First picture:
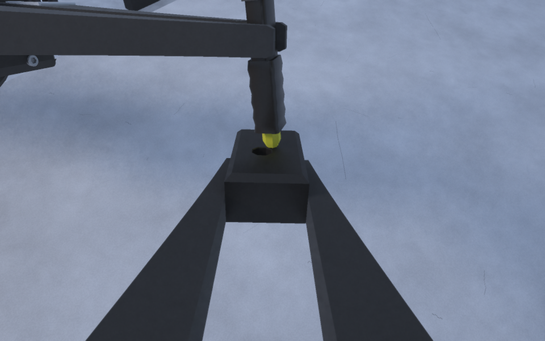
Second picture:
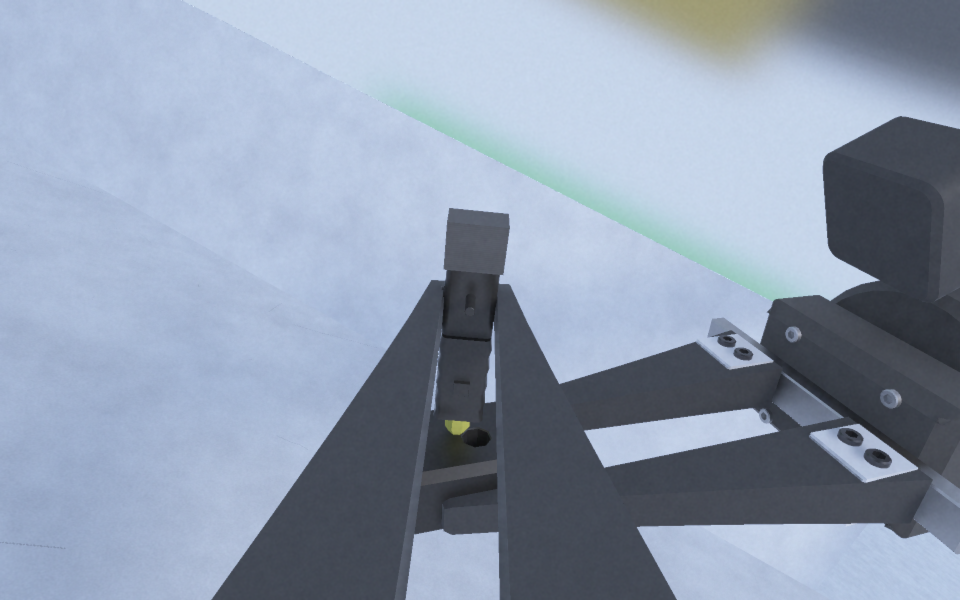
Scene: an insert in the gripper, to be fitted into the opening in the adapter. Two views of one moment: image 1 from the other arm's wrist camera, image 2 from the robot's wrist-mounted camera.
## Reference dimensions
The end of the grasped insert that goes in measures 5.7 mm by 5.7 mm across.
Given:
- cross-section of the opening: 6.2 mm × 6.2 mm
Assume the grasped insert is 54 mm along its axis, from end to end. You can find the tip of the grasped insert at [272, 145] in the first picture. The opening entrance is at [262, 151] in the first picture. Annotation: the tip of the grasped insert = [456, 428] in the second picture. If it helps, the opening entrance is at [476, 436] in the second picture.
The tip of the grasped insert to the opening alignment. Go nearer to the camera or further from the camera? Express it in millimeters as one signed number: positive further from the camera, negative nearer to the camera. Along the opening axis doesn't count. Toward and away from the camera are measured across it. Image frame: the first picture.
-4

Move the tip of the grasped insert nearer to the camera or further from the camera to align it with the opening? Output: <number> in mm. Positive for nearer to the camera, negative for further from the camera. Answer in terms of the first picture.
4

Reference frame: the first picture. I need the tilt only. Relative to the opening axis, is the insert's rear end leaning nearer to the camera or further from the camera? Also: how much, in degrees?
Nearer, 1°

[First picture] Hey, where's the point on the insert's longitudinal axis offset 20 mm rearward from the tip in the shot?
[267, 87]

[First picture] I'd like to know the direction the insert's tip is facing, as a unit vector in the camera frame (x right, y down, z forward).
[0.07, 0.88, 0.47]

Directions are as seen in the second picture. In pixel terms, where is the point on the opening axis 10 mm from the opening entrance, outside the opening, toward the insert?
[478, 401]

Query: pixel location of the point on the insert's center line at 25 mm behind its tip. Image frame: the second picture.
[465, 343]

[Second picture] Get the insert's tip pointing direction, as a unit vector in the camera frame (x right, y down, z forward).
[-0.10, 0.84, 0.52]

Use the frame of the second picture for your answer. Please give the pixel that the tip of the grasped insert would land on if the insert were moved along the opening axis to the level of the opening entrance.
[456, 430]

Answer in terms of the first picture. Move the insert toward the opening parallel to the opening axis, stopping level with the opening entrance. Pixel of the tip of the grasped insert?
[272, 146]
